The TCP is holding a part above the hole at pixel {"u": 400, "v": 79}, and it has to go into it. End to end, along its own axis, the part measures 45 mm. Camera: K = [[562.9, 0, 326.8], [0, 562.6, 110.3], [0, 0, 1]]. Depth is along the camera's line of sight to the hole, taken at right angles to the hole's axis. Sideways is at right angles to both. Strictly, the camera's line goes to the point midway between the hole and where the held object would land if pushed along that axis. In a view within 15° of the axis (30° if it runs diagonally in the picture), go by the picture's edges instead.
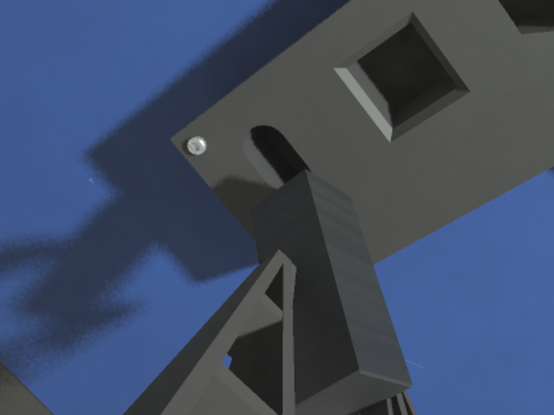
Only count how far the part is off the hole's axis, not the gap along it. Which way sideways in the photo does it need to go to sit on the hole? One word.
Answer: right
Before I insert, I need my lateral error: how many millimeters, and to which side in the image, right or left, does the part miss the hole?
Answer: 10.2 mm, left
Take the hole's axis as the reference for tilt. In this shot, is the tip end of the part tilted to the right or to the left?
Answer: It's tilted to the left.
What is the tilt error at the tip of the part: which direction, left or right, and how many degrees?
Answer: Left, 31°
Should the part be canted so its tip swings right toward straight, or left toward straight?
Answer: Right
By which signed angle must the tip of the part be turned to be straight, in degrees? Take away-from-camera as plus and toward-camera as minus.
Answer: +16°
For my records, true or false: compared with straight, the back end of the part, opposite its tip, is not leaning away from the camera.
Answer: False
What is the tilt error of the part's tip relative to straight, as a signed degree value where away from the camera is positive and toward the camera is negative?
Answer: -16°
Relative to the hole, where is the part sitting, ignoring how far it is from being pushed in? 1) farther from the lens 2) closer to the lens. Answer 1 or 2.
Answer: 1
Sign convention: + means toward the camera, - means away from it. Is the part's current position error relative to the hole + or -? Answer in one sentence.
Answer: The error is -.
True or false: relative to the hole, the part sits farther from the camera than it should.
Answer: True
